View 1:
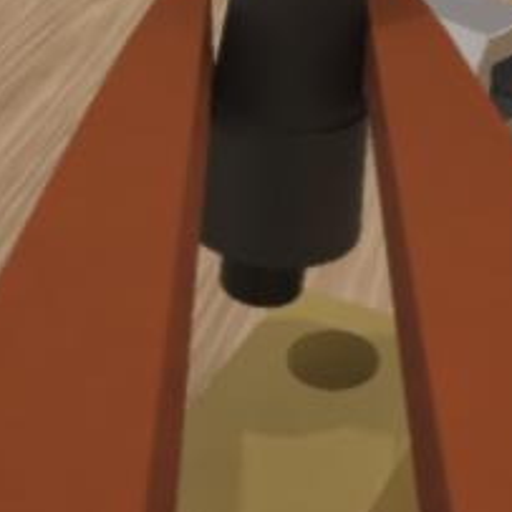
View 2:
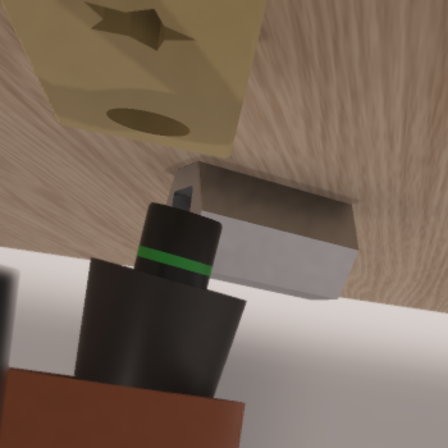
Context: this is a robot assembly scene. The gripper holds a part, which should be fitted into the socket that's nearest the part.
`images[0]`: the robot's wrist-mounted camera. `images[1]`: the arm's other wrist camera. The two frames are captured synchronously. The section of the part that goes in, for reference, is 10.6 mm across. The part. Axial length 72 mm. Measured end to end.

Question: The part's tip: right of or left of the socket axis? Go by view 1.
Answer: Left
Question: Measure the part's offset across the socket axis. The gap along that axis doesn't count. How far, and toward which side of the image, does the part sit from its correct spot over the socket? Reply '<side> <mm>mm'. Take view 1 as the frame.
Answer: left 8.9mm
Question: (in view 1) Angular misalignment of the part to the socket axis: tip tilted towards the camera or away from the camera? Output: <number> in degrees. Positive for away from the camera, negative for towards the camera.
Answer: -3
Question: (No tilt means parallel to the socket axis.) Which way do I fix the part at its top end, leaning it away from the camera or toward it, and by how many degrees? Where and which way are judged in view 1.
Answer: Toward the camera, 3°
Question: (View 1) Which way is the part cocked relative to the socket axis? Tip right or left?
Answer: Left
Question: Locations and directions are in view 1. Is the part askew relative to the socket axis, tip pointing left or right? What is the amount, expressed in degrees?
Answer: Left, 8 deg
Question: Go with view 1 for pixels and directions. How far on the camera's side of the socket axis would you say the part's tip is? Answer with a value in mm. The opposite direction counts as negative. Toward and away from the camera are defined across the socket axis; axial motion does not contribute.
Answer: 1.7
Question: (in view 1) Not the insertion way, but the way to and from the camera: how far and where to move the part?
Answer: 1.7 mm farther from the camera
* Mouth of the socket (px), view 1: (332, 359)
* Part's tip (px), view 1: (260, 284)
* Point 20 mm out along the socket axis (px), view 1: (331, 225)
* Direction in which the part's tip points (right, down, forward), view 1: [-0.11, 0.94, 0.32]
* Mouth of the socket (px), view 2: (148, 122)
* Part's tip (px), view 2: (186, 213)
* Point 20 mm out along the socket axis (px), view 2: (130, 261)
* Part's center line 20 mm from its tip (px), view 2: (153, 350)
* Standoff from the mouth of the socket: 12.7 mm
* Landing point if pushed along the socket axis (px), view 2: (198, 122)
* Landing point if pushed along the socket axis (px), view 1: (262, 368)
